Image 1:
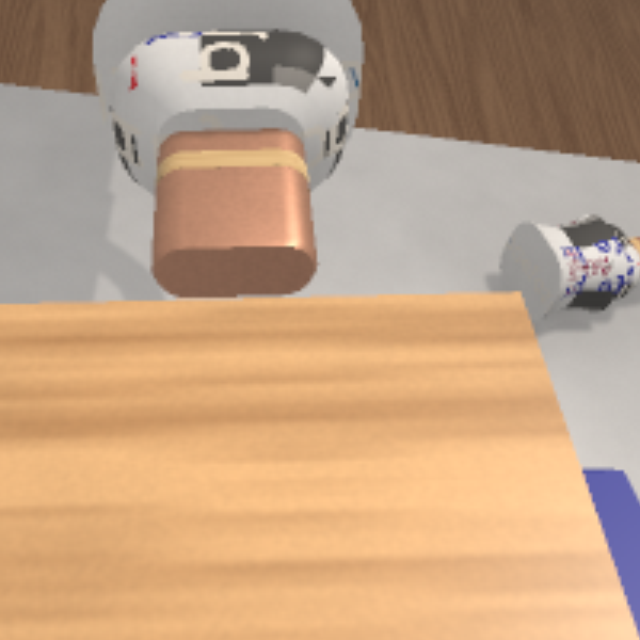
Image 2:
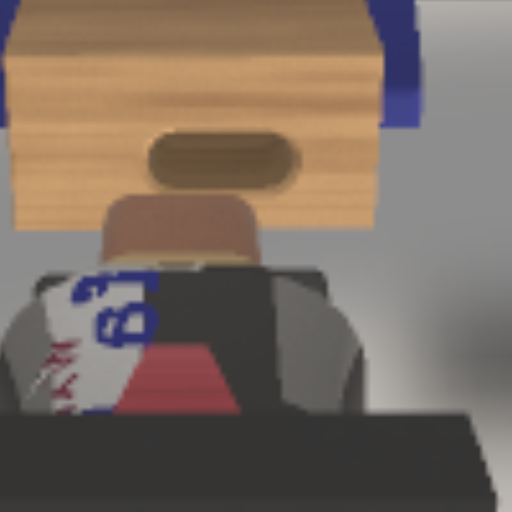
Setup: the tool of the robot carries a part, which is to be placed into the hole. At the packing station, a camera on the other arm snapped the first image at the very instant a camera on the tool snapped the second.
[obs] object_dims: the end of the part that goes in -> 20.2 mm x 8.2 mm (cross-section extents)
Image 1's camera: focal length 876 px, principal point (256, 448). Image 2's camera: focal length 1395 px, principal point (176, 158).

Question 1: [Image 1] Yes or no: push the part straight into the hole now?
No. Swing the part's back end 3 deg further from the camera, pivoting on its leading end. Move the part 5.8 mm to the right. Then push it straight in.
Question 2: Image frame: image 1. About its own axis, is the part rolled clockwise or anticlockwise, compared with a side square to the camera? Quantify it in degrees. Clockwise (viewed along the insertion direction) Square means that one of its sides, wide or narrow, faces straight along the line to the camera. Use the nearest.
0 deg
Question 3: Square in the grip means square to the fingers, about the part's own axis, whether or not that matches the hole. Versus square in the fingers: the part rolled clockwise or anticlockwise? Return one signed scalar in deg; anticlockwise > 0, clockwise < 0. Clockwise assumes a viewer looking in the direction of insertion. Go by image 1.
0
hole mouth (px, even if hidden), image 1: (290, 372)
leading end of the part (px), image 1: (234, 272)
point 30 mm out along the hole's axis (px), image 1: (277, 208)
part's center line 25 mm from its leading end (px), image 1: (231, 150)
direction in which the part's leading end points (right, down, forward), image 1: [0.03, 0.80, -0.60]
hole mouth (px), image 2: (220, 163)
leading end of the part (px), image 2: (180, 219)
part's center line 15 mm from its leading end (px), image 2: (180, 281)
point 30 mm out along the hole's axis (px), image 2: (227, 268)
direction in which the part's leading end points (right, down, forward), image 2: [0.00, -0.47, 0.88]
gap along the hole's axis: 17.0 mm
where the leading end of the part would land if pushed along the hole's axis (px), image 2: (180, 163)
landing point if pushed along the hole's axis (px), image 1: (237, 373)
